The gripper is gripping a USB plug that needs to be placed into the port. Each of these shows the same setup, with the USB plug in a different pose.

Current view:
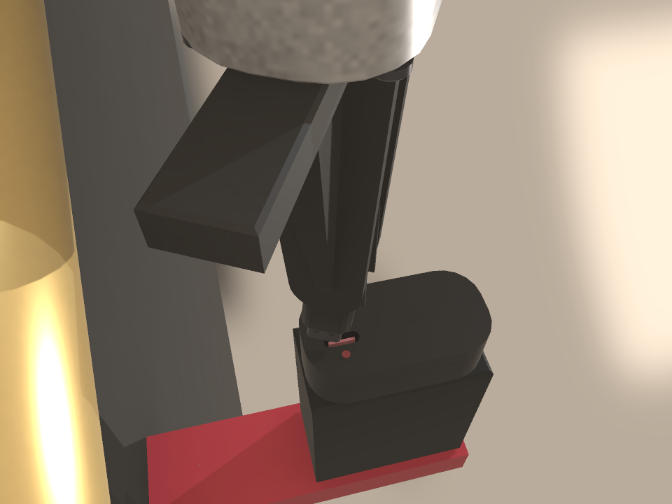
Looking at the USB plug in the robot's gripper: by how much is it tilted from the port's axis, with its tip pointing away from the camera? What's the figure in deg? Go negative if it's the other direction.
-2
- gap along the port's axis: 2 mm

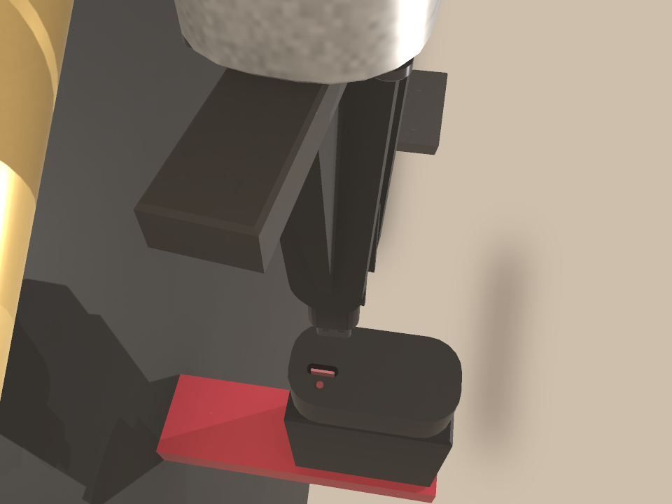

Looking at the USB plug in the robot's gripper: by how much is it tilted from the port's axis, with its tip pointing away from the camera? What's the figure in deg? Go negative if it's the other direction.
-5
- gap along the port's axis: 25 mm

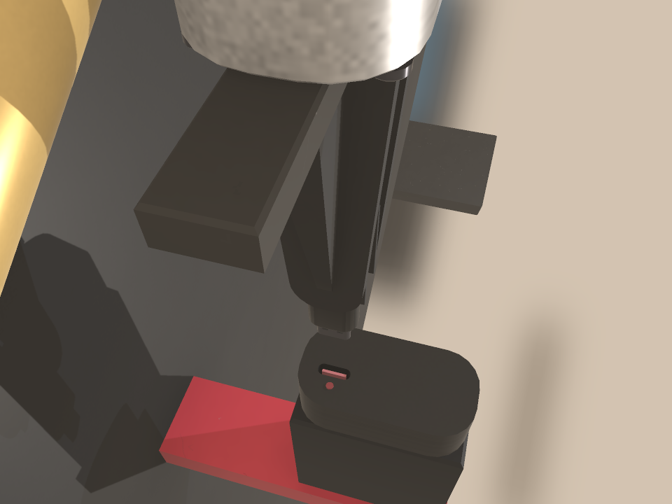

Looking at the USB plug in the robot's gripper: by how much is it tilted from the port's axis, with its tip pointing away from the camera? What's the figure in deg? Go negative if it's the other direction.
0
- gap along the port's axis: 20 mm

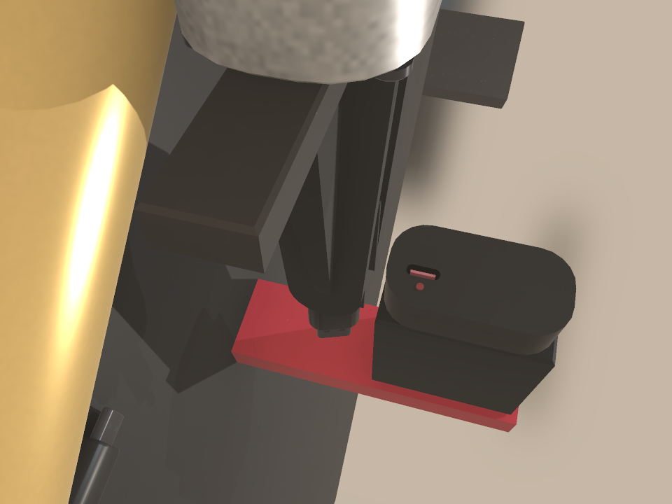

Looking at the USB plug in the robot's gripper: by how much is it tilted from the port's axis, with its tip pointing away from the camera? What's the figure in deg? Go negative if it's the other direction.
-10
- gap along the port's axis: 3 mm
